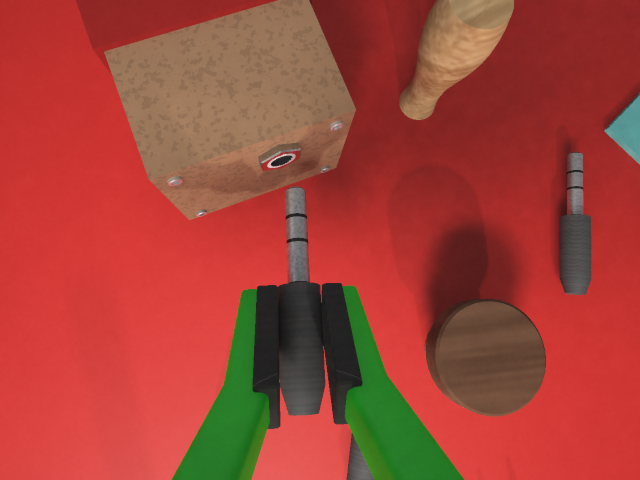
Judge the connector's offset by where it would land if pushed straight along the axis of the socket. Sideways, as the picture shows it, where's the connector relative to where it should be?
Too far right

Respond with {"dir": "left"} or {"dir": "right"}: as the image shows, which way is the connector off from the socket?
{"dir": "right"}

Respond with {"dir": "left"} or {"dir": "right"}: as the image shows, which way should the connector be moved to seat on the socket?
{"dir": "left"}

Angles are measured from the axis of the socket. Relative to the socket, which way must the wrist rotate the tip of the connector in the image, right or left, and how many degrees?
Left, 18 degrees

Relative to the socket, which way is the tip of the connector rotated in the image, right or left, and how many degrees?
Right, 18 degrees

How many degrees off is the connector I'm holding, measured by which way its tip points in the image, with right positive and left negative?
18°

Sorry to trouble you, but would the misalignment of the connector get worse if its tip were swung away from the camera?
Yes

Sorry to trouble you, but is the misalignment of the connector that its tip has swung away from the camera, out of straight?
Yes
